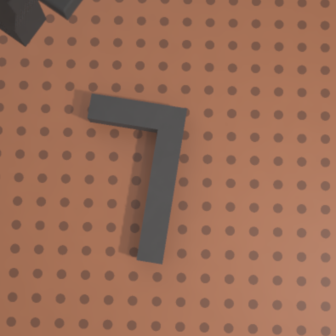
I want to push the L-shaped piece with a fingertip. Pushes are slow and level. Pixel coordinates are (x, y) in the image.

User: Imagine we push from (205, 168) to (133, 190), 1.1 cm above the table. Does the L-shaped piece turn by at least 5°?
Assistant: Yes

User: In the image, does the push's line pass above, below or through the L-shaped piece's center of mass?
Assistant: Below it
